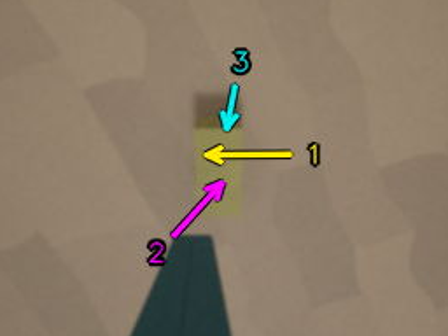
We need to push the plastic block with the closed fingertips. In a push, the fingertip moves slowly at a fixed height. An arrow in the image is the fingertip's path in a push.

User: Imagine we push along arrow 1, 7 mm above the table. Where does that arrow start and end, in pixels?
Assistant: From (289, 154) to (207, 154)

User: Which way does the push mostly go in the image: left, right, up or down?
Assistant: left

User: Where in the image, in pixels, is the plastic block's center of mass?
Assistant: (219, 167)

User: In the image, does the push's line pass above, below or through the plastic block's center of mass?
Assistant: Above it

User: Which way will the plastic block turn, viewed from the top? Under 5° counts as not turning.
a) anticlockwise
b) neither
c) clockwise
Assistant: a
